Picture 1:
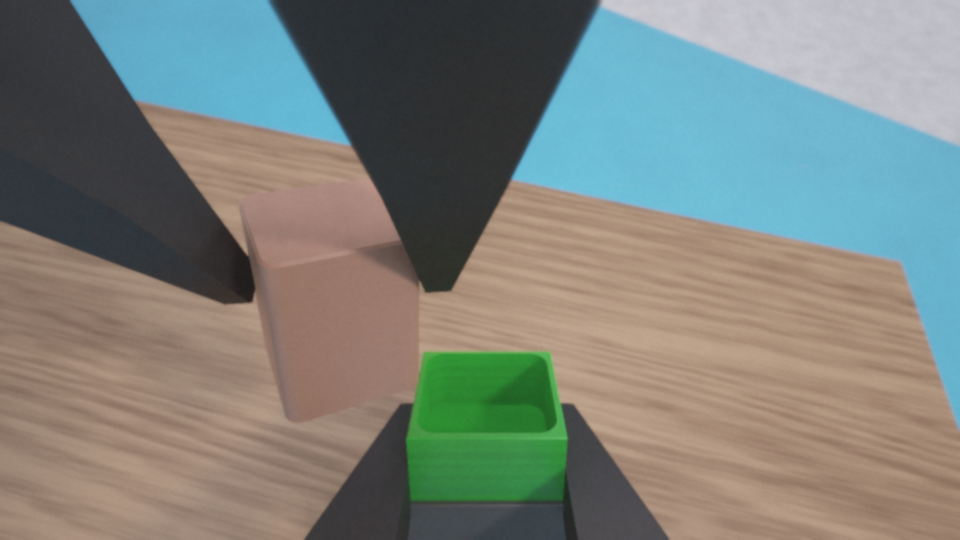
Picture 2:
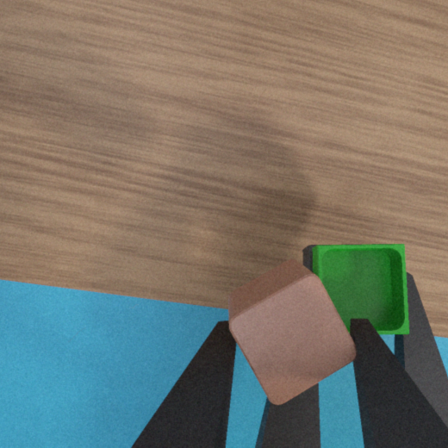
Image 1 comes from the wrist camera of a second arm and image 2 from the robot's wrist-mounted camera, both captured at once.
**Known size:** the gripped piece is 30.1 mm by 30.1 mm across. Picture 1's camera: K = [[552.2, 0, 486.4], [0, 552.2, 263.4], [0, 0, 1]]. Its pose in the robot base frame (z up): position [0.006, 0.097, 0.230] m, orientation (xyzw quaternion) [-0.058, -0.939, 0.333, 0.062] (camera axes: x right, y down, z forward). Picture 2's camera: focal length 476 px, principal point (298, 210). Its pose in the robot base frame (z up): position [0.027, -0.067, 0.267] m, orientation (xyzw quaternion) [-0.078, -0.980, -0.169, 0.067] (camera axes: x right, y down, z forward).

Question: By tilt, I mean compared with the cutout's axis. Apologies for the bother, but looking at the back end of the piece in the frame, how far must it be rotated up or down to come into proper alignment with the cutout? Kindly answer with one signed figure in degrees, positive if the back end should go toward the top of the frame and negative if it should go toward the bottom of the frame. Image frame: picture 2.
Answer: +9°
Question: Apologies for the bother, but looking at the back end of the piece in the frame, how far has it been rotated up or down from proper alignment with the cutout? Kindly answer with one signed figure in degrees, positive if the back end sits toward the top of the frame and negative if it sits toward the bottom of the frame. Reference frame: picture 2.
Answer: -9°
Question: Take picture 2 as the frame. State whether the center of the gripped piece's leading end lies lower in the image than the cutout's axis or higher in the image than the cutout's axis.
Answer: Lower
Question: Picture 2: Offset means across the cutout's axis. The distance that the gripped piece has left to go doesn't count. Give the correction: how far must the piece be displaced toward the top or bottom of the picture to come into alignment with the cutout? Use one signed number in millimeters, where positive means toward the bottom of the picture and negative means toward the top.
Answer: -7.4 mm
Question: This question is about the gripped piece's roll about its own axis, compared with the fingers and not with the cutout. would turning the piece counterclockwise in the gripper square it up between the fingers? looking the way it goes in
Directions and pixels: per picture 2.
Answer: no
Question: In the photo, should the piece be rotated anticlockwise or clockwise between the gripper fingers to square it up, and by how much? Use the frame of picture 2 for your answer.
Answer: It should be rotated 28° clockwise between the fingers.
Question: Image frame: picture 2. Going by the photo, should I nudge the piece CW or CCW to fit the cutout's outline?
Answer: Nudge it 28° CW.
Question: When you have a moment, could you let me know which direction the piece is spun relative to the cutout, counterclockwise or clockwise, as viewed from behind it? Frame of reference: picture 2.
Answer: Counterclockwise
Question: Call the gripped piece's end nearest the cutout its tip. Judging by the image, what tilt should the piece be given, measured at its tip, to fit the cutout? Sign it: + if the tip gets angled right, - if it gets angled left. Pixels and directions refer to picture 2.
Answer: 4°
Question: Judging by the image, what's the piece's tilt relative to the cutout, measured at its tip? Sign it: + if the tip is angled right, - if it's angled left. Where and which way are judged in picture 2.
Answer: -4°
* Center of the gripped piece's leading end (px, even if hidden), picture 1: (340, 363)
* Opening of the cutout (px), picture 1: (486, 389)
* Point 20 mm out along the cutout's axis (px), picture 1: (486, 321)
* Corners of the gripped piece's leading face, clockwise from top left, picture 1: (266, 342), (379, 314), (419, 385), (290, 426)
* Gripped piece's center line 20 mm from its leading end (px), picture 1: (334, 295)
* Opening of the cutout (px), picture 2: (363, 289)
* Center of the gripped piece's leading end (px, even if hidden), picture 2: (279, 309)
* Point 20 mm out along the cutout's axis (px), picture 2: (374, 290)
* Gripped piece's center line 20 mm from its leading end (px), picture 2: (286, 322)
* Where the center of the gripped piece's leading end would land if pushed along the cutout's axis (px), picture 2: (278, 308)
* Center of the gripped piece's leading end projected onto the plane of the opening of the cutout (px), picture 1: (345, 405)
